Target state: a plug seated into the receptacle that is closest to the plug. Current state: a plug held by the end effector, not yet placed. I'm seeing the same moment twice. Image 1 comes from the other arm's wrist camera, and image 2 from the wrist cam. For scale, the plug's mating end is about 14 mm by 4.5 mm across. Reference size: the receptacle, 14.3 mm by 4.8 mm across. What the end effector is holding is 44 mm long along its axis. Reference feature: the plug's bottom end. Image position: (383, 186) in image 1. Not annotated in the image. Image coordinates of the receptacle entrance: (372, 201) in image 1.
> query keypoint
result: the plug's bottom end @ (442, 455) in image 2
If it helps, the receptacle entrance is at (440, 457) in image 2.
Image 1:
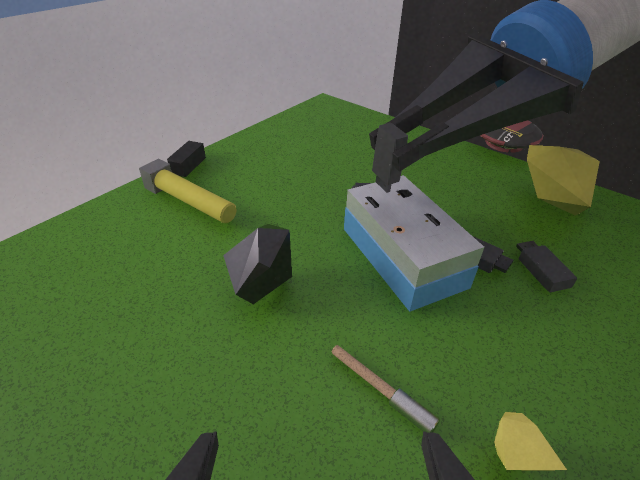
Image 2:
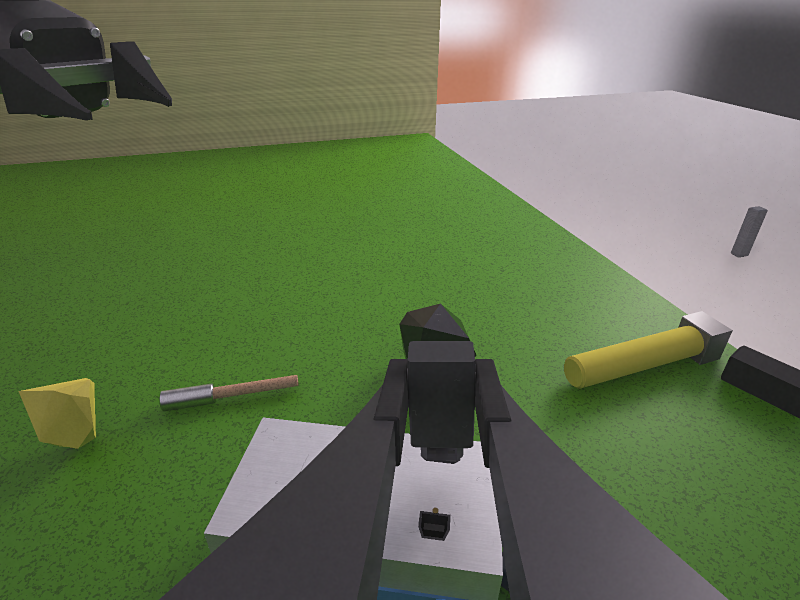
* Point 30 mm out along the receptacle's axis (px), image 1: (377, 164)
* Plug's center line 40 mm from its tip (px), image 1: (392, 135)
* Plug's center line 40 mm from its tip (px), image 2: (441, 361)
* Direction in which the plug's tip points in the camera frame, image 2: [0.05, 0.85, 0.52]
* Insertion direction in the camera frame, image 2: [-0.01, 0.84, 0.54]
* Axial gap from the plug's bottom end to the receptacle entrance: 10 mm
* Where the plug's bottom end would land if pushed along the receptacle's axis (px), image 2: (440, 475)
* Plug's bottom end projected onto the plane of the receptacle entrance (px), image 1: (381, 198)
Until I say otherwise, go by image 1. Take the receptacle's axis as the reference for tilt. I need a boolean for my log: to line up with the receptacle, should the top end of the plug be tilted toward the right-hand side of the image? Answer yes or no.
no
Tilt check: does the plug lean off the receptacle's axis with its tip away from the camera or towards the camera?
Away
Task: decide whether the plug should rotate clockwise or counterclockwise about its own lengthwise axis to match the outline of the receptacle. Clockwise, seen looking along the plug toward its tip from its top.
Clockwise
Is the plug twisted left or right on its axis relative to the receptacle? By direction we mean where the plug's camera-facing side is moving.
Right
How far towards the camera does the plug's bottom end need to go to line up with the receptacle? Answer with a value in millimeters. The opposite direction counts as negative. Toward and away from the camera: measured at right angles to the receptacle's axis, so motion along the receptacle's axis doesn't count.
5
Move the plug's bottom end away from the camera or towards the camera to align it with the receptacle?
Towards
